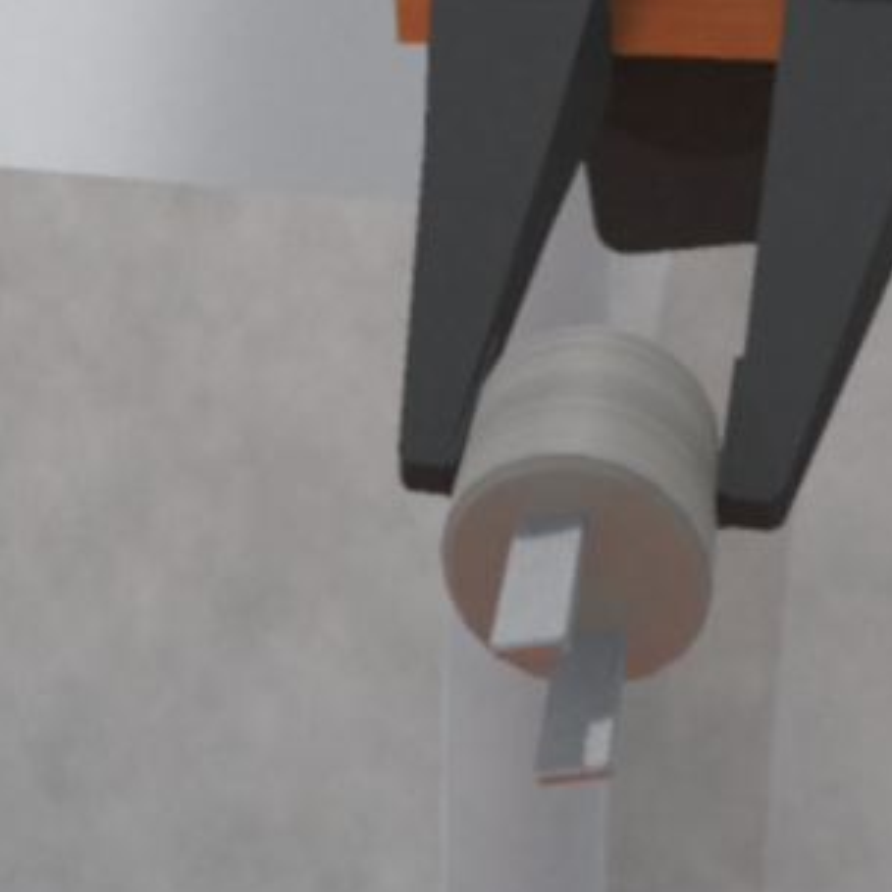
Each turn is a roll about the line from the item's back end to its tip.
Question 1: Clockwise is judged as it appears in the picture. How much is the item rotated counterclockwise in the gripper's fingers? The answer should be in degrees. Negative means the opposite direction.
15.4

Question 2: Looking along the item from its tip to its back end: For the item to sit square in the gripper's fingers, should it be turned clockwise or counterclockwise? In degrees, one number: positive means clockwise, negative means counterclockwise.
15.4
